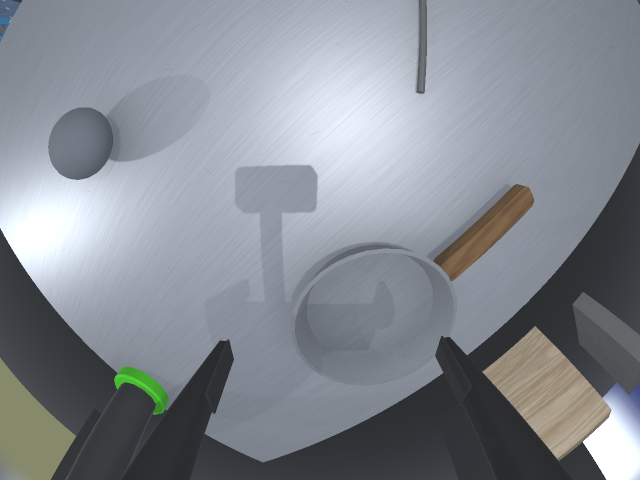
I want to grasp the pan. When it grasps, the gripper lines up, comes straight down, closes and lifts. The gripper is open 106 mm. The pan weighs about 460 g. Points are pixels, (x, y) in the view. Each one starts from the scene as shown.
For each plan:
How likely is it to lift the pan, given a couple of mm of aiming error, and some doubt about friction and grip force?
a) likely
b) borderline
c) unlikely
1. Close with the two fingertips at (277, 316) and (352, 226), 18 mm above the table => c
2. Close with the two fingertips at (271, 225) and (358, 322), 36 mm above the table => c
